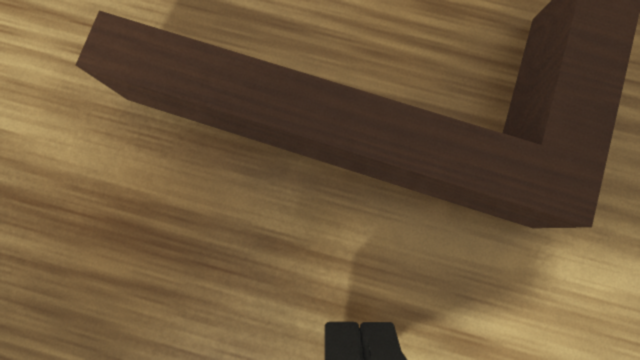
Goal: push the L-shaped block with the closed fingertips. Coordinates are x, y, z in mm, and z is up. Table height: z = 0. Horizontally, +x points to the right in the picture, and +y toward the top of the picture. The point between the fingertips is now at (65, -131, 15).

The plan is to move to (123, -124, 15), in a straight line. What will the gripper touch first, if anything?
Nothing
